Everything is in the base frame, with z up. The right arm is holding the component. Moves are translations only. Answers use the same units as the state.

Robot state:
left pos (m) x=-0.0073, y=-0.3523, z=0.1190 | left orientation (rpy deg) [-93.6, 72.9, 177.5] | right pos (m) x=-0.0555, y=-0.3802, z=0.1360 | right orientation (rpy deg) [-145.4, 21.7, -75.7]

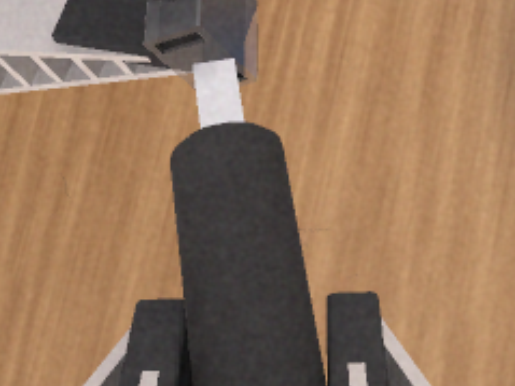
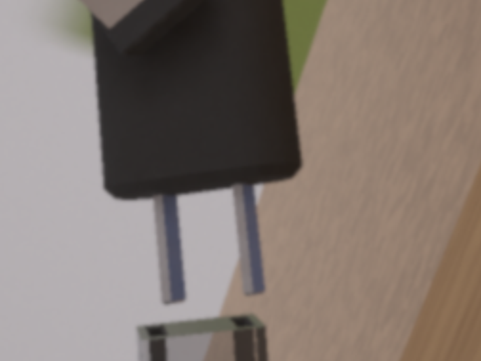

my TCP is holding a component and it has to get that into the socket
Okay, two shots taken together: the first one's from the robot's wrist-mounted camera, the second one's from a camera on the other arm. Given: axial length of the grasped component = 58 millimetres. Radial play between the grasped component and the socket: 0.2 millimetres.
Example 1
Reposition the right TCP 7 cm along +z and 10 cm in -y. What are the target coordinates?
x=-0.0555, y=-0.4802, z=0.2060
